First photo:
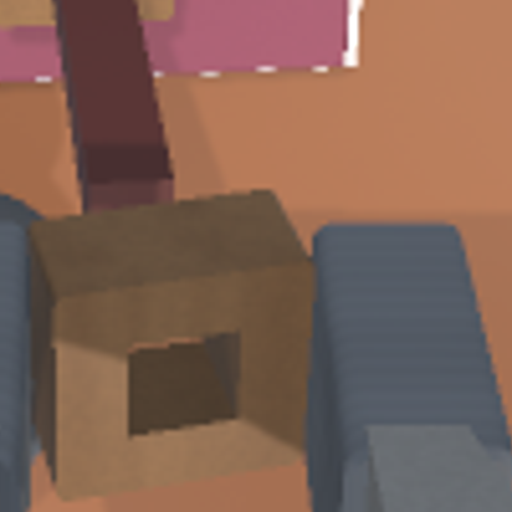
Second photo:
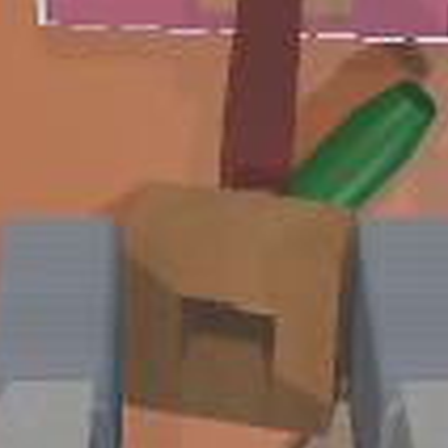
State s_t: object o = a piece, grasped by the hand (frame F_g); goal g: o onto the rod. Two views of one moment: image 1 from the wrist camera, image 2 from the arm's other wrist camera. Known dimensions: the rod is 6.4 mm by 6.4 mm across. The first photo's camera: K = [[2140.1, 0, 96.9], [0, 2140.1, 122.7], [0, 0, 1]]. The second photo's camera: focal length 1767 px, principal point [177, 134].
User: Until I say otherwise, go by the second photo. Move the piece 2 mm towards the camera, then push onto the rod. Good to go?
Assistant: Not yet. Swing the piece's rear end 8 degrees right, pivoting on its leading end. Then make that move, and slide it straight on.
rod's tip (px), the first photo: [131, 217]
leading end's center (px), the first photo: [150, 304]
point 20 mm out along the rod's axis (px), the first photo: [161, 390]
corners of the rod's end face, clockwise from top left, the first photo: [88, 184], [174, 179], [172, 249], [88, 254]
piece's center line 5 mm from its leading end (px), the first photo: [169, 349]
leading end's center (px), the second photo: [249, 275]
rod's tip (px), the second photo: [256, 161]
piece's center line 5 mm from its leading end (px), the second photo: [236, 311]
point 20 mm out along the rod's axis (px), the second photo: [243, 298]
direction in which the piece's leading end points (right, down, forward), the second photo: [0.23, -0.52, 0.82]
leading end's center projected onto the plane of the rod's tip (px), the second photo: [257, 183]
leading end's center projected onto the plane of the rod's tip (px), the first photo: [129, 190]

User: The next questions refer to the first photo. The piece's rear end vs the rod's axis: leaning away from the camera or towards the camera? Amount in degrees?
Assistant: 2 degrees away
